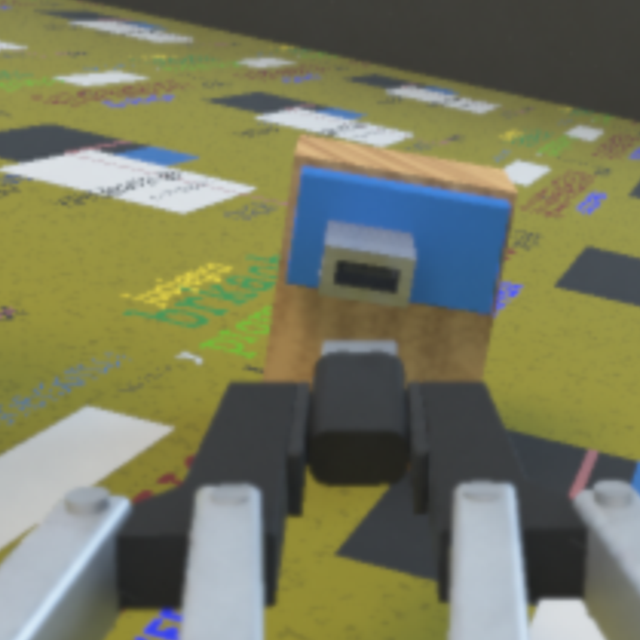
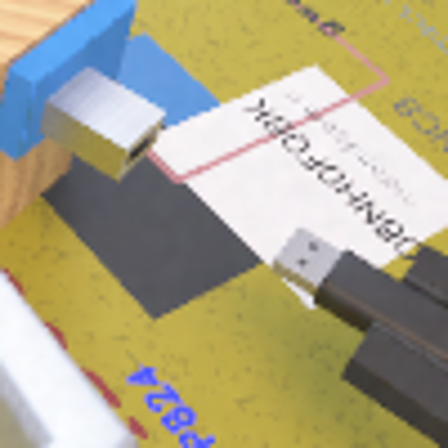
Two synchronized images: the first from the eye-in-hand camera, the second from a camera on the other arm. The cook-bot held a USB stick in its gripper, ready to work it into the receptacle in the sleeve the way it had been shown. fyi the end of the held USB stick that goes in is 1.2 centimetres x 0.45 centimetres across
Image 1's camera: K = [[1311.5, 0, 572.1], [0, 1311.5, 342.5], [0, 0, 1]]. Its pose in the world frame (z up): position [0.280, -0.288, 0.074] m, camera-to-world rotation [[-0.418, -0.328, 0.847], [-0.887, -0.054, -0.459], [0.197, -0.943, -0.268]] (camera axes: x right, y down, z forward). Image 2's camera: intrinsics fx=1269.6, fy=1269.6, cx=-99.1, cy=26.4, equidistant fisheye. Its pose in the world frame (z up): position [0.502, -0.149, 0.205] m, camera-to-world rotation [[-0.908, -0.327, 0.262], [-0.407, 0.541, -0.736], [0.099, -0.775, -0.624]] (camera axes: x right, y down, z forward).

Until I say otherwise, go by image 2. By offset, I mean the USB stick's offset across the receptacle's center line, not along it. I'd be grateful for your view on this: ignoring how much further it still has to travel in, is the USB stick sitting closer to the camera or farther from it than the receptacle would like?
farther
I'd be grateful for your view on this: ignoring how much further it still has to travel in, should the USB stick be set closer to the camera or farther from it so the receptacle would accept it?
closer
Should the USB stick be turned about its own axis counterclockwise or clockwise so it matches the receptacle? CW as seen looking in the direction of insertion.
Clockwise
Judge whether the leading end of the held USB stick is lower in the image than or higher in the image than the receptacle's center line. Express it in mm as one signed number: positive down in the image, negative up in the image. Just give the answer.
2.7
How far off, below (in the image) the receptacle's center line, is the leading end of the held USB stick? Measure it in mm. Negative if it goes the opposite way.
2.7
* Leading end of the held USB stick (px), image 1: (359, 354)
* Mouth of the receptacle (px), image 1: (366, 276)
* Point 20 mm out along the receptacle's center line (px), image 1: (367, 304)
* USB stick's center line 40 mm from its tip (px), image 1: (358, 443)
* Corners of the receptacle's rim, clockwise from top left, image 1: (336, 259), (401, 269), (397, 294), (332, 284)
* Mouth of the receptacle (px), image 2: (141, 146)
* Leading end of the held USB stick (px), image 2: (284, 247)
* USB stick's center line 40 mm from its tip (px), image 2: (434, 339)
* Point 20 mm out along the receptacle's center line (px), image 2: (214, 190)
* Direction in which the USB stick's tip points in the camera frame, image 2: [-0.75, -0.47, 0.46]
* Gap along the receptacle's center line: 40.5 mm
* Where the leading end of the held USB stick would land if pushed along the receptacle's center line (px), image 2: (137, 157)
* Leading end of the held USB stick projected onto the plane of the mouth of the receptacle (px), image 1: (360, 290)
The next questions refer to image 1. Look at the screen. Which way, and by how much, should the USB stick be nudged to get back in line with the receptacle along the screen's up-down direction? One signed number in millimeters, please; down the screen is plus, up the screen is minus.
-2.7 mm
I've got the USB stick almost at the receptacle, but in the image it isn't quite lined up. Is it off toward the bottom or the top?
bottom
